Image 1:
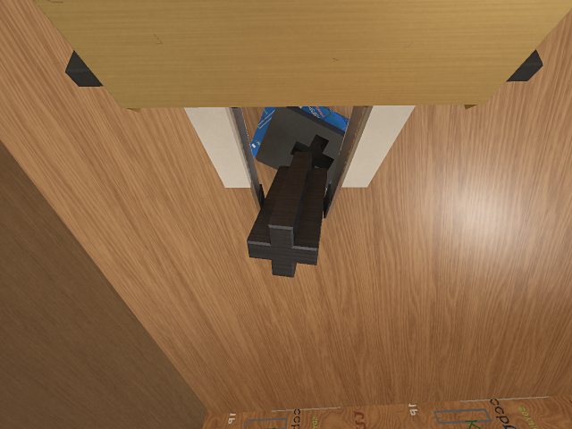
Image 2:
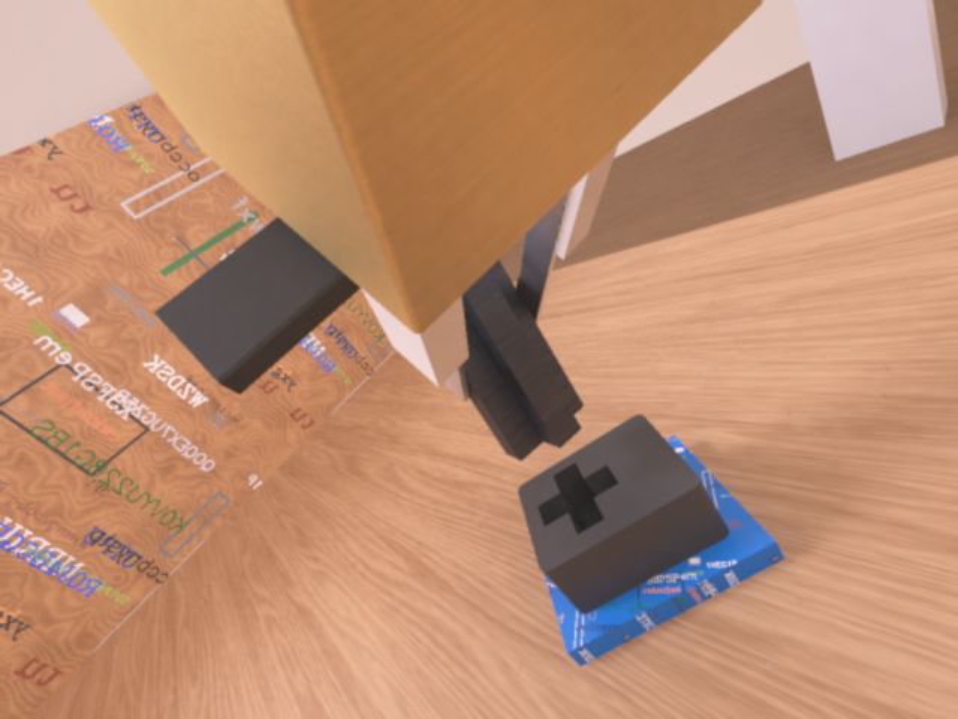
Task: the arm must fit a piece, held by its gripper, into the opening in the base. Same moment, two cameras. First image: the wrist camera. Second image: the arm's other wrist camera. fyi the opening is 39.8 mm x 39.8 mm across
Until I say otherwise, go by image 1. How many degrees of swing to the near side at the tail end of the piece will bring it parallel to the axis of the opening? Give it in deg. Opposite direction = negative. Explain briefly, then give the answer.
If it were straight, the piece would be seen about 21° from end-on
It's seen about 29° from end-on
Its tail end leans 29 - 21 = 8° to the far side, so its tip points to the near side
=> 8

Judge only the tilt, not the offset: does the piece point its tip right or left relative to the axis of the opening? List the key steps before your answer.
Tip at (303, 173)
50 mm back along its center line: (294, 208)
If it were straight, that would be at (303, 200)
The difference has a component of 9.8 px left
At about 1.48 px/mm, that's 9.8 / 1.48 = 6.6 mm
Its tail end leans asin(6.6 / 50) = 8° that way, so its tip points right
=> right

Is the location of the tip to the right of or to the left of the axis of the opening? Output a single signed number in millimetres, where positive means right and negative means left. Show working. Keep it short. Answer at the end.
Tip at (303, 173), opening at (312, 156)
Gap along the axis ≈ 34.8 mm
Pushed straight in, it lands at (303, 160)
Its miss has a component of 8.9 px left
Scale that way ≈ 1.06 px/mm
Offset = 8.9 / 1.06 = 8.4 mm
=> -8.4

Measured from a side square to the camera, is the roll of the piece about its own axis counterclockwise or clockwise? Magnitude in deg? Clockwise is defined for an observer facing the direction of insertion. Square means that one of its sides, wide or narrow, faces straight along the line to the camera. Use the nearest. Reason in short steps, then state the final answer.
Across its tip, its midline runs from (281, 172) to (326, 175)
Square to the camera, that would run from (281, 167) to (325, 179)
So it's rolled about 13° counterclockwise
=> 13 degrees counterclockwise

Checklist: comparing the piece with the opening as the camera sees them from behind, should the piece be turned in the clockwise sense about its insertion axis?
Yes

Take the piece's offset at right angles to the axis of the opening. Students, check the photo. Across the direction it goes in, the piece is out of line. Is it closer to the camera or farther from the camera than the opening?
Farther

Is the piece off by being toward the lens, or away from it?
Away from the lens, 3.1 mm.
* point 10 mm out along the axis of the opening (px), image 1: (312, 160)
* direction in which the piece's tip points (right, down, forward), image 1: [0.18, -0.60, 0.78]
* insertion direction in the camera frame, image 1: [0.06, -0.50, 0.86]
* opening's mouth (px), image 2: (576, 495)
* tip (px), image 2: (546, 431)
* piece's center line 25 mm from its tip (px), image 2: (518, 387)
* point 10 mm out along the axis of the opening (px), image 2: (566, 482)
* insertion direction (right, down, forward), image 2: [0.56, 0.74, 0.38]
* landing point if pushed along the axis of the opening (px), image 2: (582, 479)
